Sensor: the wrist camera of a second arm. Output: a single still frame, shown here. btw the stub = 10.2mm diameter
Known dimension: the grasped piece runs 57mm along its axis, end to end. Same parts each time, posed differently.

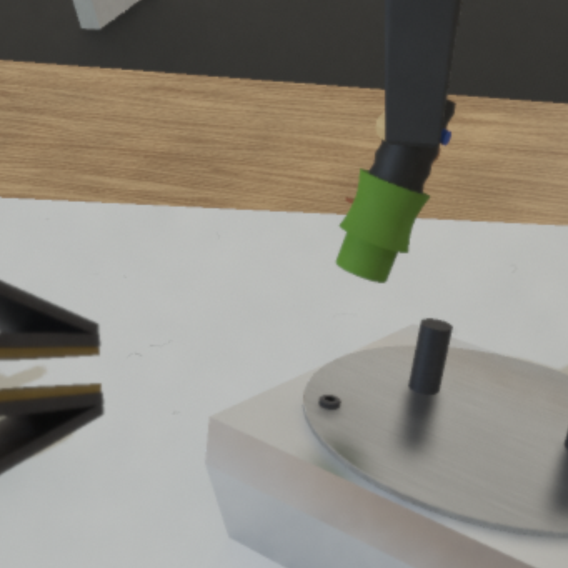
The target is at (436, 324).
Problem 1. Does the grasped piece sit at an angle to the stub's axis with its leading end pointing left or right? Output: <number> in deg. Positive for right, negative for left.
-12
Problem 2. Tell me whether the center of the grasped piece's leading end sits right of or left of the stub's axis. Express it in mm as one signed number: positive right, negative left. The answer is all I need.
-26.2

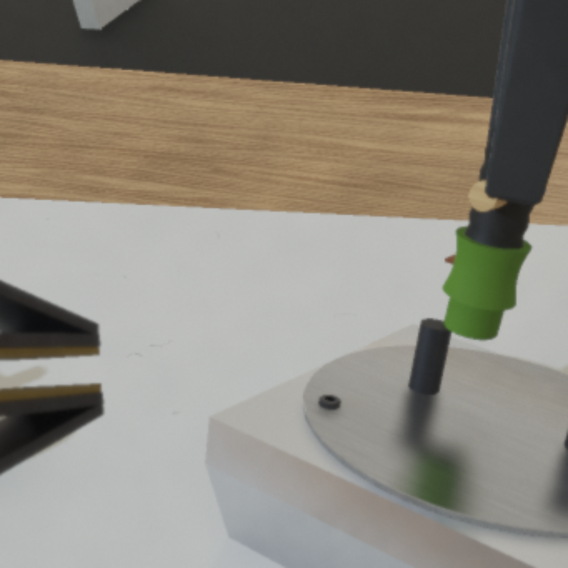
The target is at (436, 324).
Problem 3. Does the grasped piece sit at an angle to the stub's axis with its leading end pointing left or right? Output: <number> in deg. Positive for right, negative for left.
-2
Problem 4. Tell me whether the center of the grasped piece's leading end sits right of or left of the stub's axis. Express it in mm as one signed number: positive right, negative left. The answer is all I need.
10.5

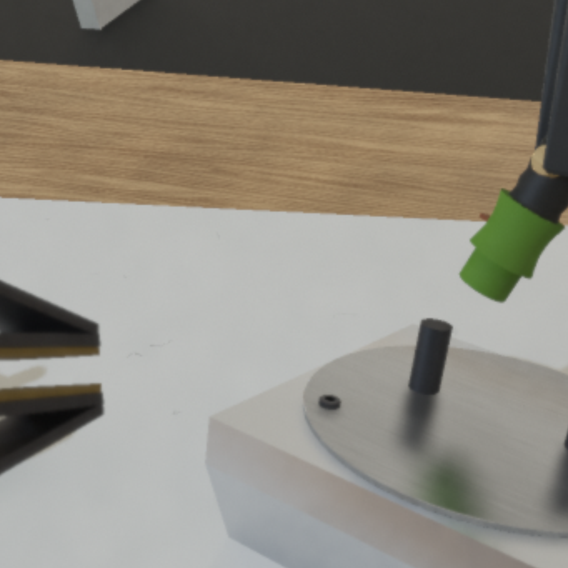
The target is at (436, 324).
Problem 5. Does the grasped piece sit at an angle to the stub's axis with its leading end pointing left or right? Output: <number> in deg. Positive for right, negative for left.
-20
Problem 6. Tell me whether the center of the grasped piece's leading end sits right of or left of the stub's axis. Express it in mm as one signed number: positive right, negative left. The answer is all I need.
11.5

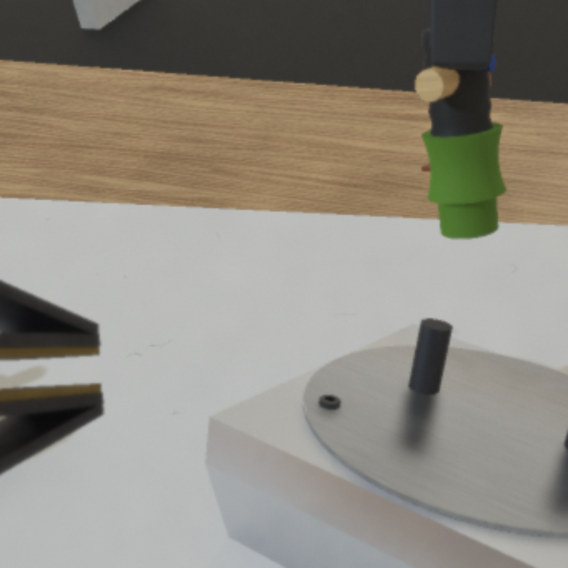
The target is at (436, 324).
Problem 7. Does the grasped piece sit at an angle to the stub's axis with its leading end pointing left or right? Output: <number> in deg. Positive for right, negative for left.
16
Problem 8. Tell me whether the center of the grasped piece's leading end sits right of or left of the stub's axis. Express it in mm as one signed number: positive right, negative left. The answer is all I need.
4.0

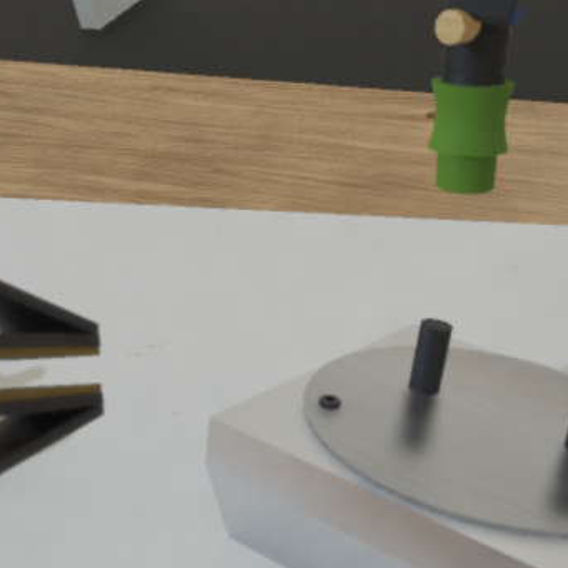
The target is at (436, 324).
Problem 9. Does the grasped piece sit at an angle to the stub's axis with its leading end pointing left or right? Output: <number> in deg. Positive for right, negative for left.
7
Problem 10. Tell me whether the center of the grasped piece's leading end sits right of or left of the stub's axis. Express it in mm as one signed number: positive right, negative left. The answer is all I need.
0.0

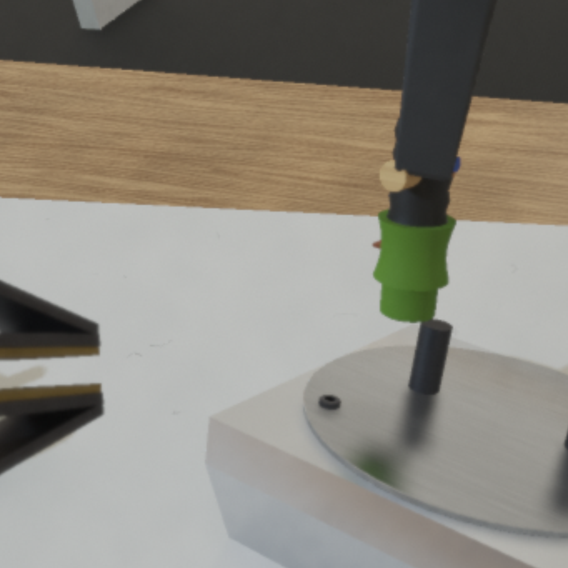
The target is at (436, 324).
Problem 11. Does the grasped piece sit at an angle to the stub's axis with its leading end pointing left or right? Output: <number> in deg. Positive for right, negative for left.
4
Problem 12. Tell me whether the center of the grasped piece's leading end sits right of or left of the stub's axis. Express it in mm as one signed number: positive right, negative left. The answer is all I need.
-9.6

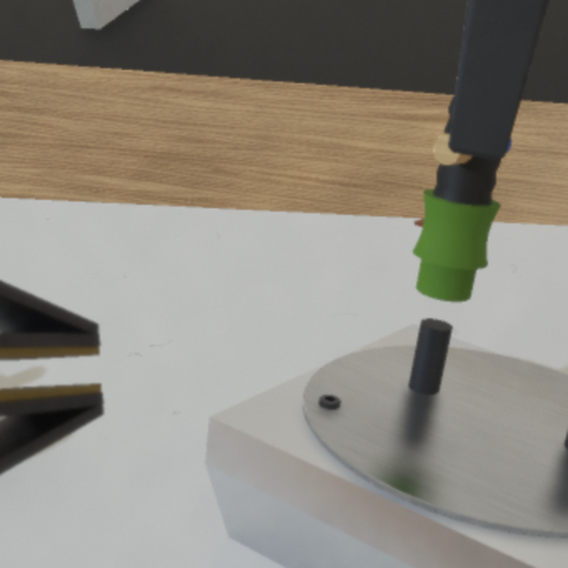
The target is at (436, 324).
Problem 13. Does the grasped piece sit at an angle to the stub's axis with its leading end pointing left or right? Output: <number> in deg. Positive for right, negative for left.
0
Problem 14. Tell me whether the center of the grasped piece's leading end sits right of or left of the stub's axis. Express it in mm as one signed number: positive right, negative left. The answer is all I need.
0.0

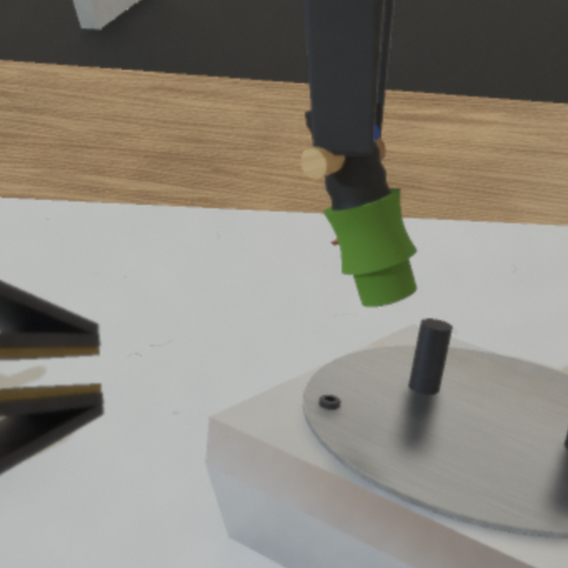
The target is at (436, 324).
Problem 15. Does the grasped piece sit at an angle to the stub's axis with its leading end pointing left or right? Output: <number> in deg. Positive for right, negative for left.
25
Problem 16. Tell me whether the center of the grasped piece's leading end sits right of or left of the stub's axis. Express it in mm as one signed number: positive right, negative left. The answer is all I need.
-15.6
